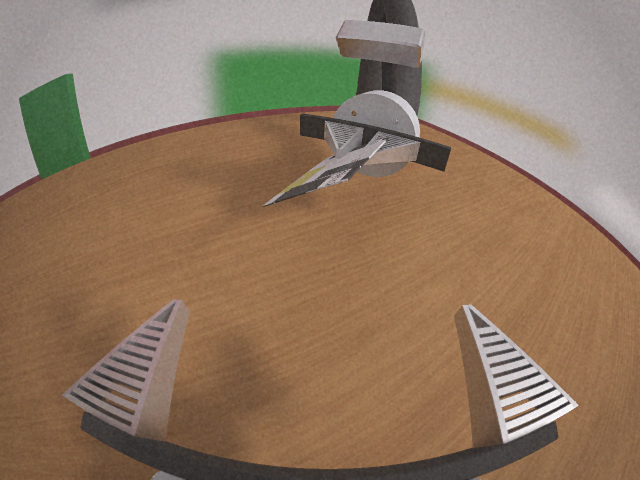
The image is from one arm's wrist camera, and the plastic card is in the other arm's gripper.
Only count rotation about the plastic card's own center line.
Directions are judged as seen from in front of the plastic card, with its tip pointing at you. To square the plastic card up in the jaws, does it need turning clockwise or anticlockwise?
clockwise
